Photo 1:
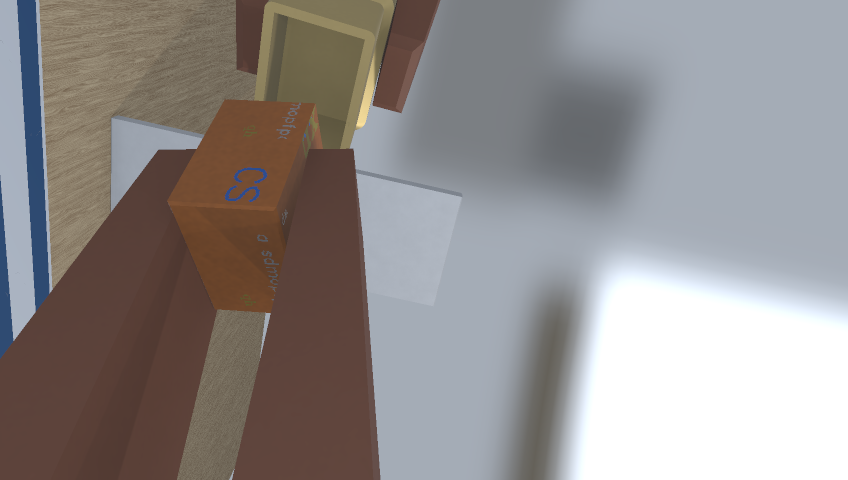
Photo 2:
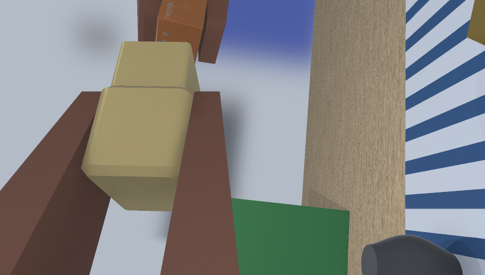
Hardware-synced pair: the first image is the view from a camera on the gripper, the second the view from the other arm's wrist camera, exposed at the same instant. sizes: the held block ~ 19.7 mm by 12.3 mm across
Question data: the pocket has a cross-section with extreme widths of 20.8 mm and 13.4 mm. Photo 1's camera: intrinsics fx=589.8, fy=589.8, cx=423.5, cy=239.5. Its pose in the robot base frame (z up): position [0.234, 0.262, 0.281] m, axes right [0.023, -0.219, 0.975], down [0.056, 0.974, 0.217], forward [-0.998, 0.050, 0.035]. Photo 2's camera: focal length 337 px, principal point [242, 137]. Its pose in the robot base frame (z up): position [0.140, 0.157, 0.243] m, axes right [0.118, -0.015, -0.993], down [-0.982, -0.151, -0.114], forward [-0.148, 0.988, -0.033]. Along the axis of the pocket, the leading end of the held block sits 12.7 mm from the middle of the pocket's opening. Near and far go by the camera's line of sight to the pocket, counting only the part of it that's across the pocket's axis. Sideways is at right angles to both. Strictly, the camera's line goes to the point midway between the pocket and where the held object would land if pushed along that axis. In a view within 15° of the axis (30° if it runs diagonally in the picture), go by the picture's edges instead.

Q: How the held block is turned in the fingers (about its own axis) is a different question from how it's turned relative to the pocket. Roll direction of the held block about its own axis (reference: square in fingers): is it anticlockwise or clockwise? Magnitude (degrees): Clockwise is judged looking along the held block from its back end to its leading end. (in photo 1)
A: anticlockwise, 1 degree

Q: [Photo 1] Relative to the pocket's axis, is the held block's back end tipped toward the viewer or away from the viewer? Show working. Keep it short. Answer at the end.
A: Leading end at [283, 158]
20 mm back along its center line: [242, 260]
If it were straight, that would be at [244, 246]
The difference has a component of 14.5 px away from the viewer
At about 5.92 px/mm, that's 14.5 / 5.92 = 2.4 mm
Its back end leans asin(2.4 / 20) = 7° that way, so its leading end points toward the viewer
Final answer: away

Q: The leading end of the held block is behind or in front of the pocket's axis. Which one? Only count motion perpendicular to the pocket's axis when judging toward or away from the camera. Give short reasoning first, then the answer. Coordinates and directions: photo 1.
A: Photo 1: leading end at [283, 158], pocket at [308, 89]
Photo 2: leading end at [176, 50], pocket at [165, 74]
Let g be the gap along the axis, d the offset away from photo 1's camera, and s the offset to the right in photo 1
s ≈ 0.8 mm
In photo 1 it looks 10.4 mm out along the axis: 0.48 g + 0.88 d - 0.01 s = 10.4
In photo 2 it looks 7.3 mm out along the axis: 0.8 g - 0.52 d - 0.3 s = 7.3
Solving: g = 12.6 mm, d = 4.9 mm
Final answer: behind

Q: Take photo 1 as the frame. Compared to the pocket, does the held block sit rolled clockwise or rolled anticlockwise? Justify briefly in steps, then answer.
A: Across its leading end, its midline runs from [242, 155] to [325, 160]
Matched to the pocket, that would run from [241, 146] to [325, 169]
So it's rolled about 16° anticlockwise
Final answer: anticlockwise
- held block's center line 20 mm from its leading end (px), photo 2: [184, 9]
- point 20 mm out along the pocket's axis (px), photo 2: [175, 18]
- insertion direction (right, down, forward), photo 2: [-0.03, 0.89, -0.46]
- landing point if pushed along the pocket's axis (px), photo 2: [170, 85]
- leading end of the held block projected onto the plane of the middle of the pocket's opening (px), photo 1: [302, 116]
